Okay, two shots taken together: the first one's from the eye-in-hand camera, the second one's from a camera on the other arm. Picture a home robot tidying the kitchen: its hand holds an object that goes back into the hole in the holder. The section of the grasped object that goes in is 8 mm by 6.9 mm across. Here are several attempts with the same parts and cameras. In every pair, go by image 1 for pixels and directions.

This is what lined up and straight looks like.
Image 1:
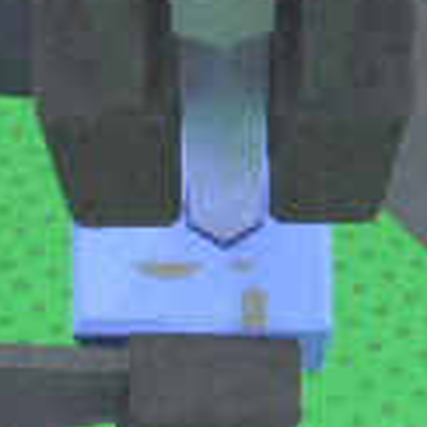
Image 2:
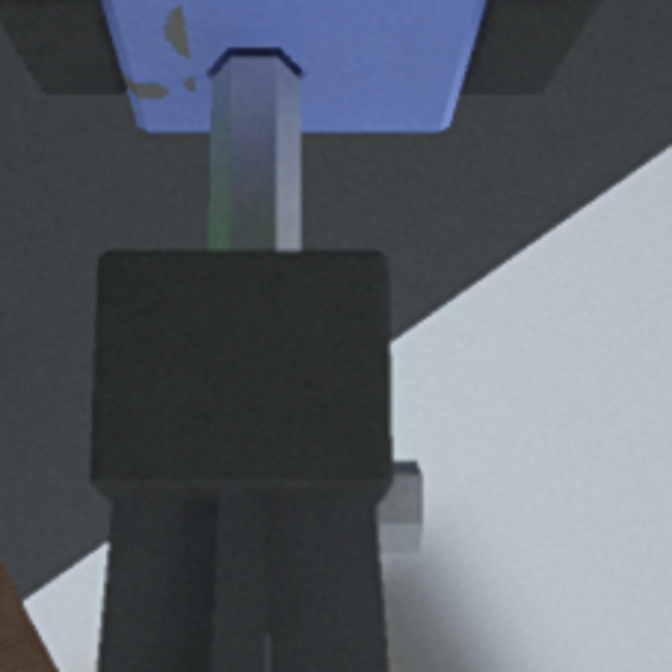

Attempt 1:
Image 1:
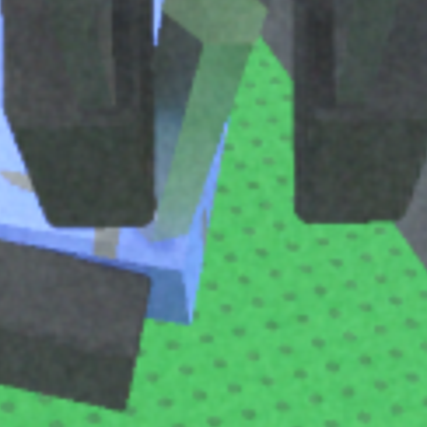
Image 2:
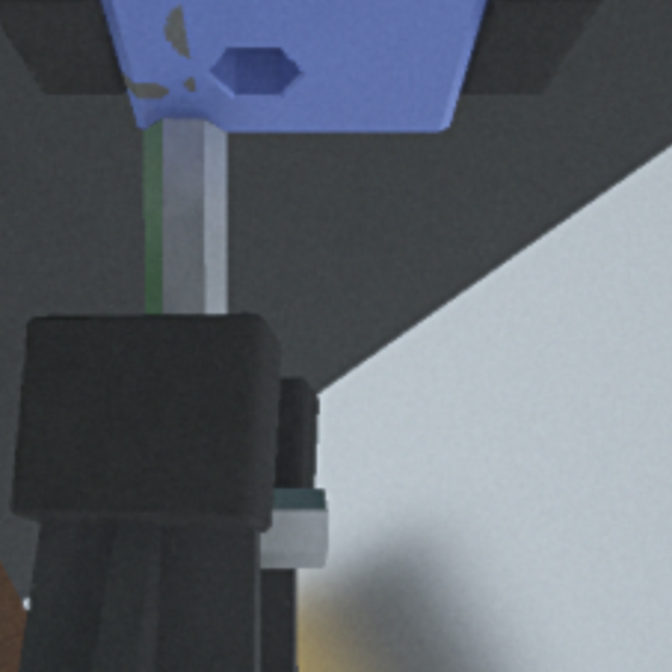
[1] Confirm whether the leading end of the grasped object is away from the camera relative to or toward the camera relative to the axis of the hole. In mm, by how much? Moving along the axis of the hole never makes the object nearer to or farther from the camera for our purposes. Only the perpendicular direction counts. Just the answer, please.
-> Toward, 9 mm
